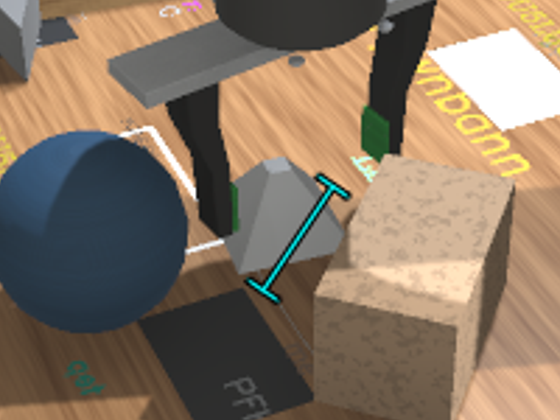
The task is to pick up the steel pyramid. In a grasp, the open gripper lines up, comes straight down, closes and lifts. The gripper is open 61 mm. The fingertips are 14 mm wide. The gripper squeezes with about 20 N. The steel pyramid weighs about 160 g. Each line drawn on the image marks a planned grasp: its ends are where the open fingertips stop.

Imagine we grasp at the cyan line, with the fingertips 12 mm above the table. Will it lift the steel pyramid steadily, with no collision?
No.
